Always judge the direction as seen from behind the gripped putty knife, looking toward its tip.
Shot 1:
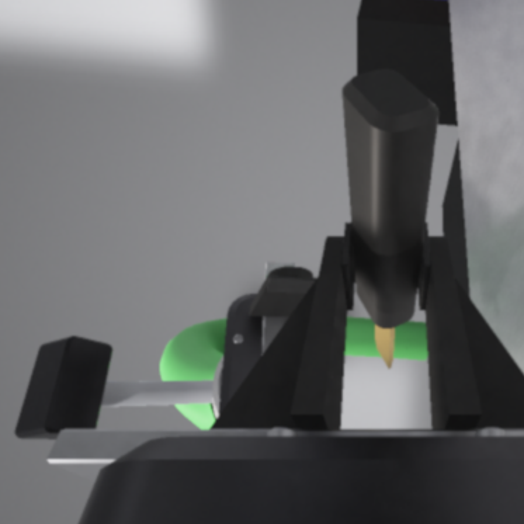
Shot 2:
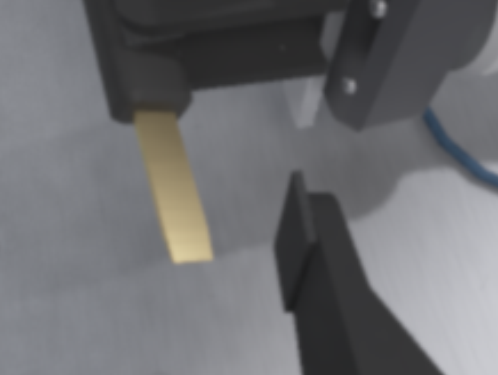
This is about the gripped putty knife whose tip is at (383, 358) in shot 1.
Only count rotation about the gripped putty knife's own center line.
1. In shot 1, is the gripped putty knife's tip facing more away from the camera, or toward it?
Away
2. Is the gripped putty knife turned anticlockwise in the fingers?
Yes
